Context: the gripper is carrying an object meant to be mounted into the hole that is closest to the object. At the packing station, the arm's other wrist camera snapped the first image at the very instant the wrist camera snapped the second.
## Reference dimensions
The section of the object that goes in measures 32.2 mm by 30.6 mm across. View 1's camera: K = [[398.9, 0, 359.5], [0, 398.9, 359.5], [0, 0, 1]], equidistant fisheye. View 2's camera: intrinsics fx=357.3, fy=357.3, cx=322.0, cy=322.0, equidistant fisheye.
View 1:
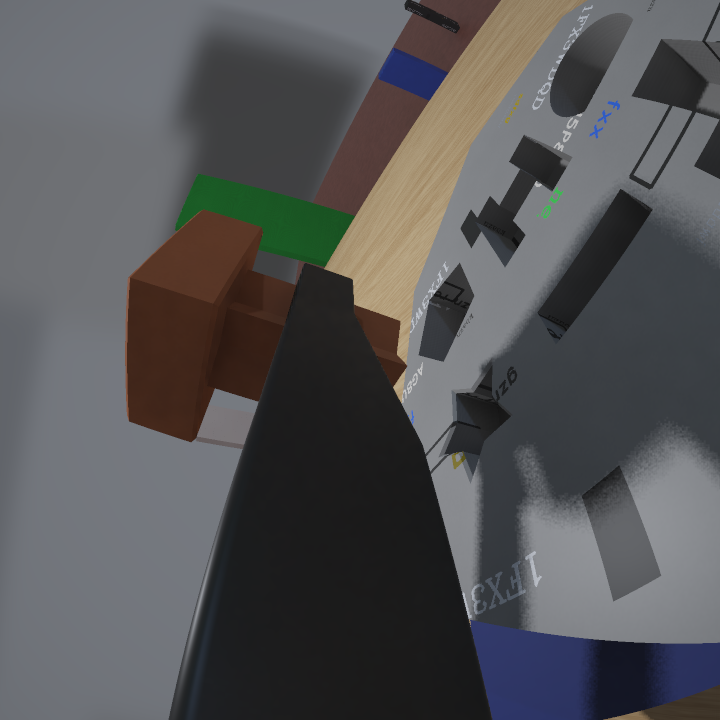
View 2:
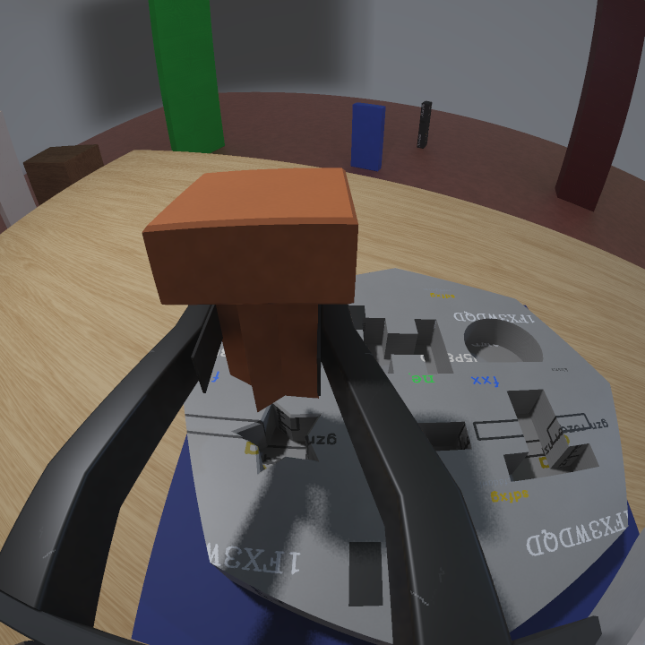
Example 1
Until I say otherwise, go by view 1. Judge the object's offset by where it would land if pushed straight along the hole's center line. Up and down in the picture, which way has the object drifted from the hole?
Up
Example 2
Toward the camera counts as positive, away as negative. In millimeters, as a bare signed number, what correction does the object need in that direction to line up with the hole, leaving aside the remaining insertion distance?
2.0
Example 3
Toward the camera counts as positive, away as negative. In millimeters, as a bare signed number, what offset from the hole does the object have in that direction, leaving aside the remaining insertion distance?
-2.0
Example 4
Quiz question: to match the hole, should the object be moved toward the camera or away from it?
Toward it
